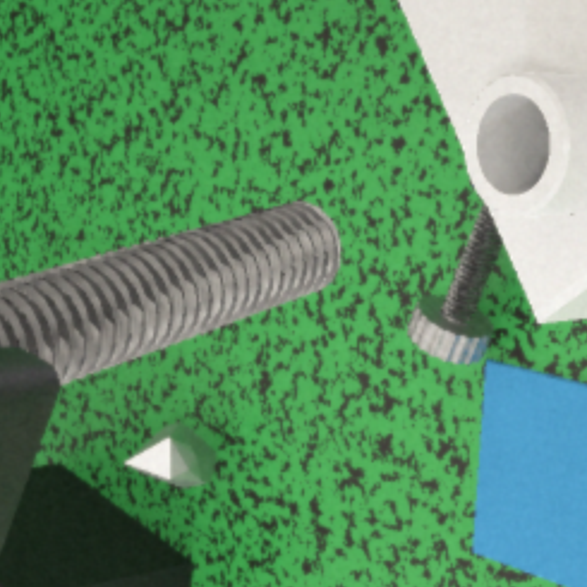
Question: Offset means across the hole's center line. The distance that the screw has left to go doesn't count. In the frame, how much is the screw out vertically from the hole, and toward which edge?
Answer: 8 mm, toward the bottom edge
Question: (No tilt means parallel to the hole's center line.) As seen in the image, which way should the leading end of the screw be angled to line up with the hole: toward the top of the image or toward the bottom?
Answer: bottom
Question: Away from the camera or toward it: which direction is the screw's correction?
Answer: Toward the camera.
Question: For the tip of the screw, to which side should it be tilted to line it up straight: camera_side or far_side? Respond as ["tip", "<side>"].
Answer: ["tip", "camera_side"]
